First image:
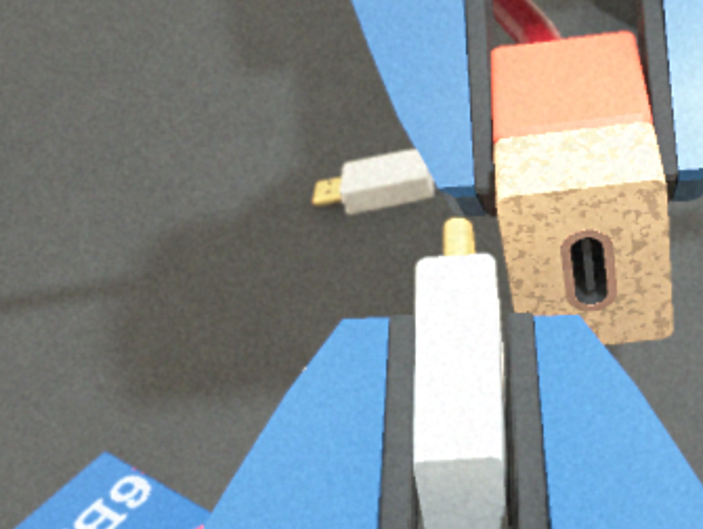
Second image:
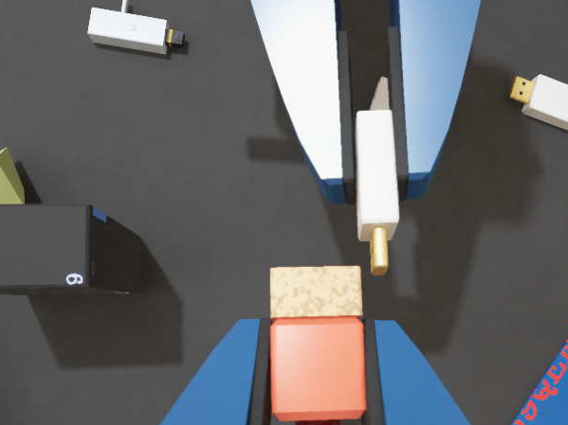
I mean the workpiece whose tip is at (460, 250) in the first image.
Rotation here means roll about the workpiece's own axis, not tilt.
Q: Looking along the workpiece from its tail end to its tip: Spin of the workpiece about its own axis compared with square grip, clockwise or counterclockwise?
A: counterclockwise

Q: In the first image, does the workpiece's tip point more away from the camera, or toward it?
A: away
